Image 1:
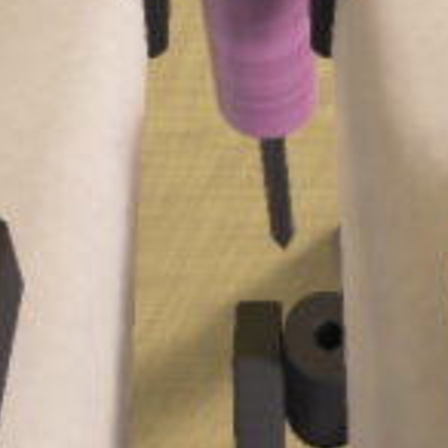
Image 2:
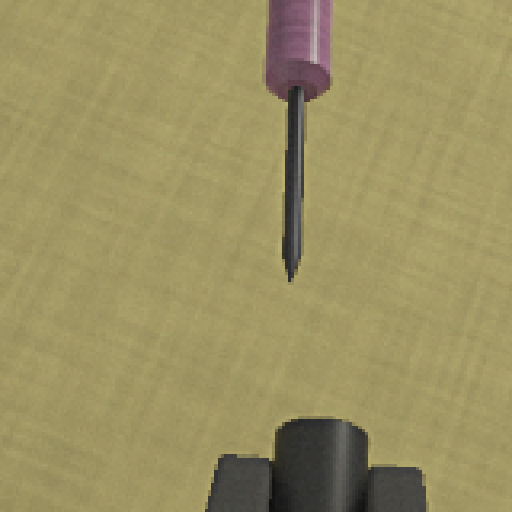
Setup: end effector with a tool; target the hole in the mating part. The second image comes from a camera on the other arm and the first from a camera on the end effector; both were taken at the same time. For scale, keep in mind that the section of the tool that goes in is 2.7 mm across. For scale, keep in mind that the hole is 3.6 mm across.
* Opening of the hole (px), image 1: (328, 334)
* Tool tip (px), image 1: (284, 248)
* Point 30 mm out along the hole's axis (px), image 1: (333, 223)
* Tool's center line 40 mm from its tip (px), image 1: (262, 53)
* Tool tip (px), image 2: (290, 282)
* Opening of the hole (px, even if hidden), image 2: (322, 433)
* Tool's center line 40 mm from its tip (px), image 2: (298, 44)
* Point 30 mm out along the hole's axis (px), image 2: (335, 223)
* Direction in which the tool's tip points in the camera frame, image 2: [-0.03, 0.88, -0.47]
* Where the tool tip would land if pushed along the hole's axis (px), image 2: (278, 434)
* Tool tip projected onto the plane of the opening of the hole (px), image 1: (285, 324)

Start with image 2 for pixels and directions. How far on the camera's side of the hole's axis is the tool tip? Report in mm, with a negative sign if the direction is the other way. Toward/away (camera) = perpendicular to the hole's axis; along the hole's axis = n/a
-1.4

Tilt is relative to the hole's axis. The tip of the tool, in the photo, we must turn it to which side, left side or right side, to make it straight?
left

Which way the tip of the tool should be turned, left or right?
It should be turned to the left.
